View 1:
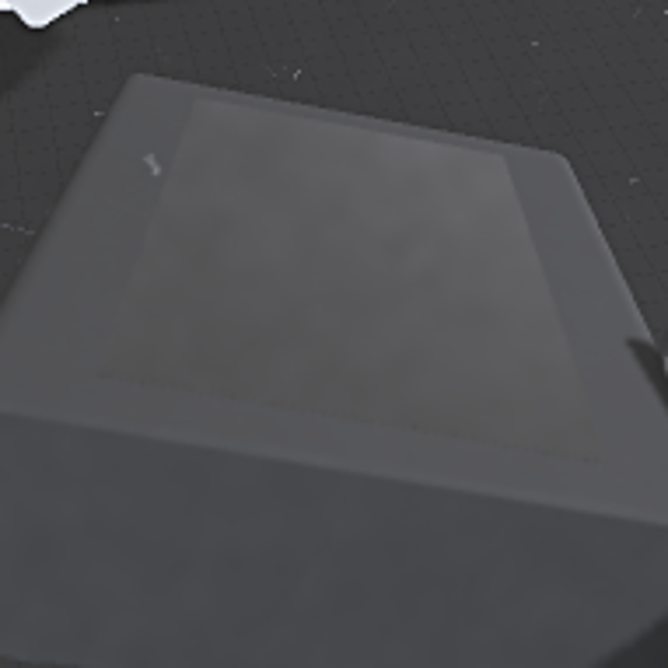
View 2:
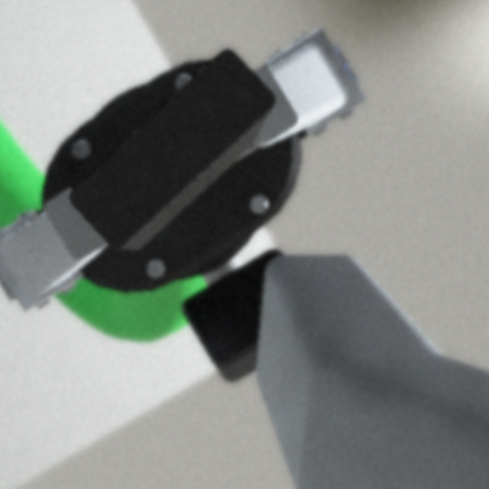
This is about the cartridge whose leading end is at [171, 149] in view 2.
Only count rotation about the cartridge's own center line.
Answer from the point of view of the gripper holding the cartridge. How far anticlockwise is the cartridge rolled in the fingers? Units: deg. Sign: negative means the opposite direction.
-10.7

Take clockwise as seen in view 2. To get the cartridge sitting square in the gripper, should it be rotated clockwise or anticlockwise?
clockwise
